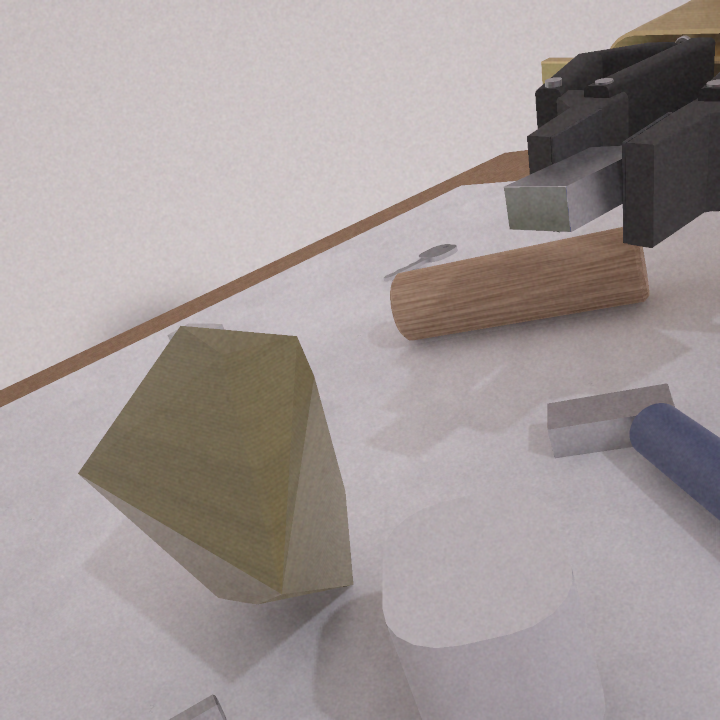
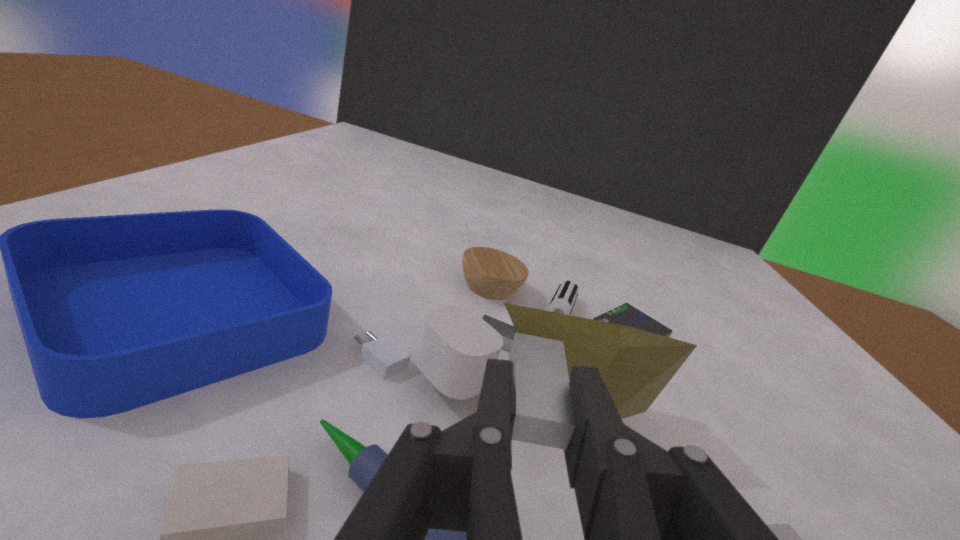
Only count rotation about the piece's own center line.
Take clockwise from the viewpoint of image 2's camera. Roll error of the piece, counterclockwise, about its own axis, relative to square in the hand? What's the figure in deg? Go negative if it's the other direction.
-6.8
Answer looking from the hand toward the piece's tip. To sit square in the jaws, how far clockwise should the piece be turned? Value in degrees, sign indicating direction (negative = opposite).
-6.8
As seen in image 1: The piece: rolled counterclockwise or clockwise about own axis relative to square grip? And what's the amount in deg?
6.8° counterclockwise
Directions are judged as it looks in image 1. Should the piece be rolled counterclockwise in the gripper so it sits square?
No
